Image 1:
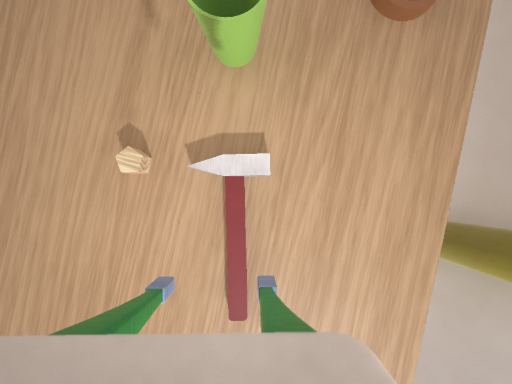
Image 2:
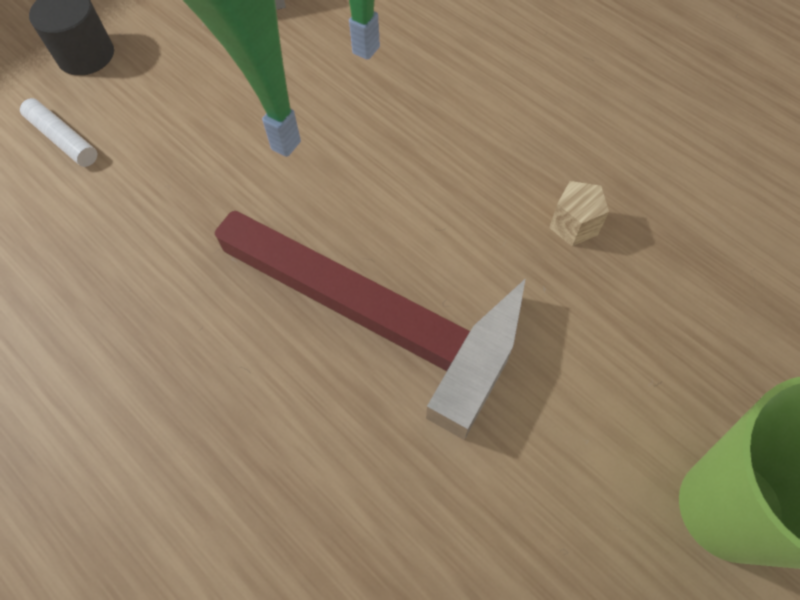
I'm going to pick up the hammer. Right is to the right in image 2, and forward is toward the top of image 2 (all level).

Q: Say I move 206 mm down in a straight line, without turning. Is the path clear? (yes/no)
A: no
